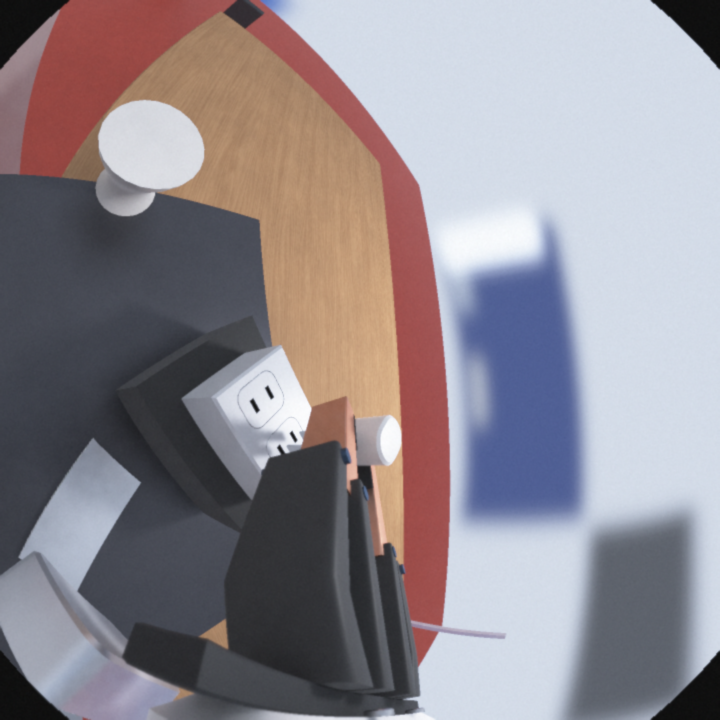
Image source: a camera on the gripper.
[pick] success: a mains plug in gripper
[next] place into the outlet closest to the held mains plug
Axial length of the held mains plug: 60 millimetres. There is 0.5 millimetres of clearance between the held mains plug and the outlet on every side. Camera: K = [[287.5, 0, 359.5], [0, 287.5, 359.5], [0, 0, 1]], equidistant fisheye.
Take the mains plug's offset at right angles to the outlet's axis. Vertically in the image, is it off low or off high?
High
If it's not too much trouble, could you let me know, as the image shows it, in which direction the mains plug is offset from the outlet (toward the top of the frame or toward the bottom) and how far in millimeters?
Toward the top of the frame, 1 mm
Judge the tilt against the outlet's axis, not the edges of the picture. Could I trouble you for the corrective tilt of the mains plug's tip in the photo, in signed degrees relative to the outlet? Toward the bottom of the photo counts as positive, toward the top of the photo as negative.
-4°
